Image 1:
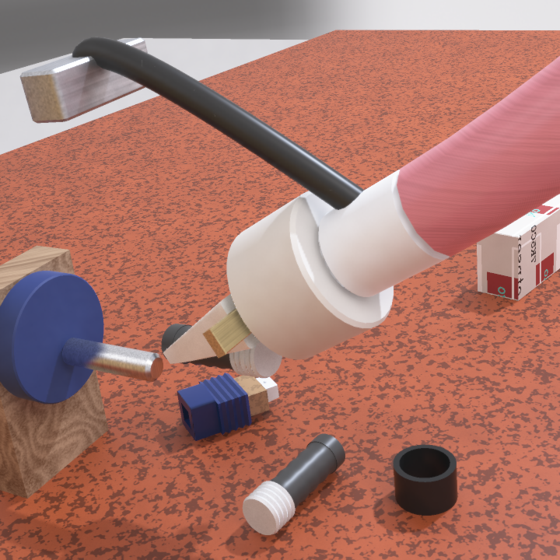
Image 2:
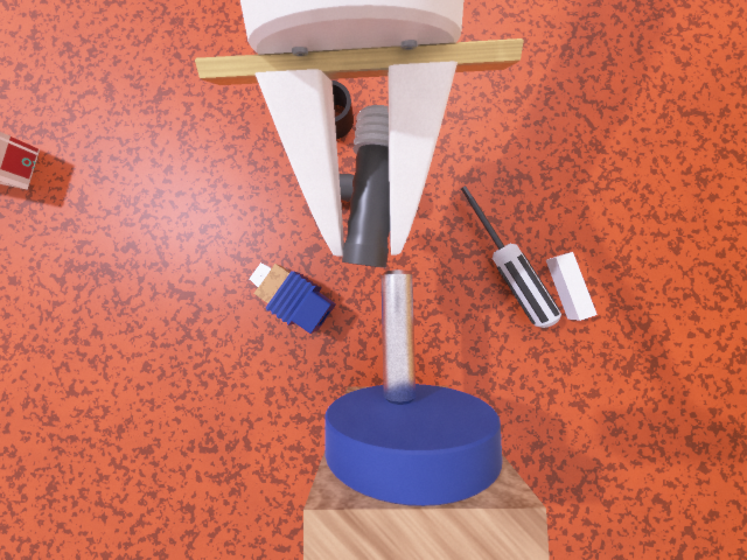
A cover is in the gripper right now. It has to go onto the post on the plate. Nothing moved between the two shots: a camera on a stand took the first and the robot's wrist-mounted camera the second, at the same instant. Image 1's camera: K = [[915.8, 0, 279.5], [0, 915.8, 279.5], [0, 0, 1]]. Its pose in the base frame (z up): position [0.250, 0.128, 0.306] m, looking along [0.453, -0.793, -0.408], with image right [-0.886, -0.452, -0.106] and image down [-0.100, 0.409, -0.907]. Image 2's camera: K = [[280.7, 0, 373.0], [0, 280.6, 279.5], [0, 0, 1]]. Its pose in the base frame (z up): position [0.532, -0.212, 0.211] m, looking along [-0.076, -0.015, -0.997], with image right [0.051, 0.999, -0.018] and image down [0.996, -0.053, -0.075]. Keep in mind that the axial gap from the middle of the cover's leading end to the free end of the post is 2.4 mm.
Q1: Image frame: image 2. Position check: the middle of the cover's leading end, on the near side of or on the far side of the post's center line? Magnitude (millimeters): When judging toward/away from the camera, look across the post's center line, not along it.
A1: near side, 8 mm

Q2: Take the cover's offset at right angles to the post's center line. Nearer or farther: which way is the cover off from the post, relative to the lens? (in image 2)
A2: Nearer

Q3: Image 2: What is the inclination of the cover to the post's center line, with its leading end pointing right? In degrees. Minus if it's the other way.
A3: -9

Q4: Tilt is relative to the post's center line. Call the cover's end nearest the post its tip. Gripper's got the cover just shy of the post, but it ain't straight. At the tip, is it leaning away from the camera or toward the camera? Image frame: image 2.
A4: Away

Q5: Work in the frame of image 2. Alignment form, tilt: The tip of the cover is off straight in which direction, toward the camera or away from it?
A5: The tip is off straight by 8° away from the camera.
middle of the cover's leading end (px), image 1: (175, 342)
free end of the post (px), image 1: (157, 368)
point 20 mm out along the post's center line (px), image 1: (188, 374)
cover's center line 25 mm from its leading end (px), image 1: (209, 347)
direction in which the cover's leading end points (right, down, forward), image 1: [-0.77, -0.05, 0.64]
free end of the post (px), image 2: (396, 271)
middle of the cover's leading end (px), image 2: (364, 265)
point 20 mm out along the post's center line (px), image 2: (395, 230)
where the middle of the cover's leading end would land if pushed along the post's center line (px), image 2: (364, 270)
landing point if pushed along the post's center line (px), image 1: (171, 342)
